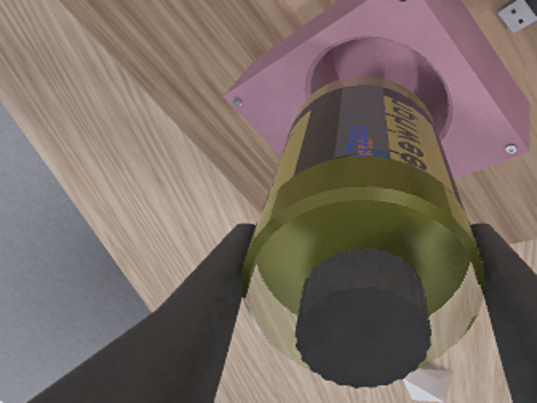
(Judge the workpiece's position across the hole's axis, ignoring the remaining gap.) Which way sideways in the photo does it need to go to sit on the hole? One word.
left
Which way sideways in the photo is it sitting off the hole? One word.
right
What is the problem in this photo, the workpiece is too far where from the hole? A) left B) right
B
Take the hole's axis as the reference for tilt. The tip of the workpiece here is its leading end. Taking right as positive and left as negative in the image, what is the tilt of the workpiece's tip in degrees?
-9°
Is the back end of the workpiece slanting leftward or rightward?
It slants rightward.
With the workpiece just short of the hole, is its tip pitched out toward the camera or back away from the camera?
Back away from the camera
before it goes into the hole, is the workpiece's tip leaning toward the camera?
no
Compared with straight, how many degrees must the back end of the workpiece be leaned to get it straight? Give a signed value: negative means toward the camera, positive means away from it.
+19°
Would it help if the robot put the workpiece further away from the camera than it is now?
Yes
